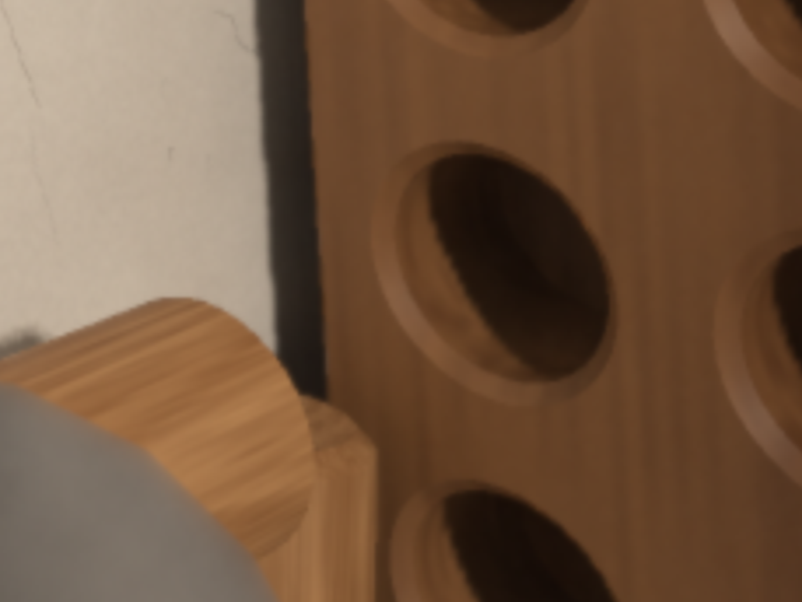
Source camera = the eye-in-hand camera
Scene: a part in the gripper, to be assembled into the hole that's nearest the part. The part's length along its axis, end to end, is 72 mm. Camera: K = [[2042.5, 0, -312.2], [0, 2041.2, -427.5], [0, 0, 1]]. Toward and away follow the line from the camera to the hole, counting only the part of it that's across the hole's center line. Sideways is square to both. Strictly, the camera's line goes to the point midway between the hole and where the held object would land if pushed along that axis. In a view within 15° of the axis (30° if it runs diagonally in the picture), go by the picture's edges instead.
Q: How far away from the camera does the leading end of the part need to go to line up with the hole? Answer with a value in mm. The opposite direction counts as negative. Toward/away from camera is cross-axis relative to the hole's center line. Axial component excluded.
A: +1.0
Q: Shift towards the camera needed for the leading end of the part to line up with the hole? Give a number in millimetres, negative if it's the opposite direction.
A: -1.0
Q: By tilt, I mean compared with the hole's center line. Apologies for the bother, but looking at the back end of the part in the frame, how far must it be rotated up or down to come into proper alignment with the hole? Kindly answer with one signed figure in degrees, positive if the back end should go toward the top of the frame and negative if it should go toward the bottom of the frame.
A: -3°
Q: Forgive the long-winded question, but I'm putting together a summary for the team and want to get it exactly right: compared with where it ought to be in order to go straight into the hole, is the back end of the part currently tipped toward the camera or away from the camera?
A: Toward
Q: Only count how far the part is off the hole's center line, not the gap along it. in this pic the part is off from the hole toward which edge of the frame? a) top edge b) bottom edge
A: a
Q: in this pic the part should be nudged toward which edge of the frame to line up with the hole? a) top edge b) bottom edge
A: b
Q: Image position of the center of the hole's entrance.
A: (488, 272)
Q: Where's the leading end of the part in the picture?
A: (217, 419)
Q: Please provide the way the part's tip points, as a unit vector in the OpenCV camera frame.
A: [0.76, -0.01, 0.65]
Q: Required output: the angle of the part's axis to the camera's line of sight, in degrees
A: 41
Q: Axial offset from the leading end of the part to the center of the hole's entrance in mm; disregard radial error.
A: 42.7 mm
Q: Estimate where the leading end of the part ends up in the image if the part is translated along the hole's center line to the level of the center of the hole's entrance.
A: (489, 260)
